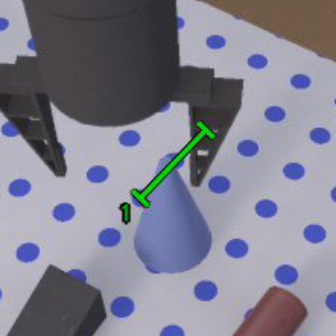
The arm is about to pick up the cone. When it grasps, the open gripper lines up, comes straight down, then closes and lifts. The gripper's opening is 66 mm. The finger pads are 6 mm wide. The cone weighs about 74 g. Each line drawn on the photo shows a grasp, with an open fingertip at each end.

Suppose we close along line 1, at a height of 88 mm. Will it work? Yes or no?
No
